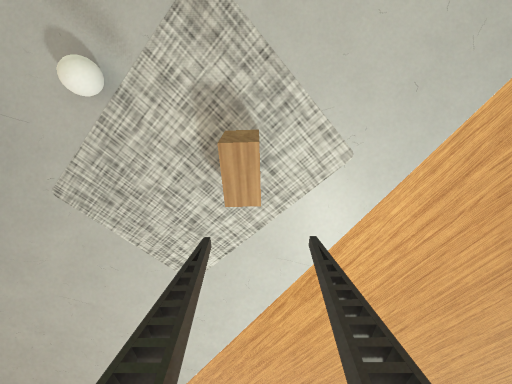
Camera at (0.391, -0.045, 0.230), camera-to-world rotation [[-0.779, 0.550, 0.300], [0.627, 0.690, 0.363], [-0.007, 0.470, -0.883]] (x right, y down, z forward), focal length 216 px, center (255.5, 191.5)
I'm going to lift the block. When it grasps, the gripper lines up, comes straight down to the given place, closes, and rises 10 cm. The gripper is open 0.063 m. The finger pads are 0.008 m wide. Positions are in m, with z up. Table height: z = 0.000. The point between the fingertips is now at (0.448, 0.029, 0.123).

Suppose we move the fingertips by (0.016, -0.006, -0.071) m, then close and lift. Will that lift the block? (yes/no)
no

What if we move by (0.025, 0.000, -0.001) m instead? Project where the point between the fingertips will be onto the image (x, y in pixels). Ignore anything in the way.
(231, 257)

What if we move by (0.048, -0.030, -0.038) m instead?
(190, 216)
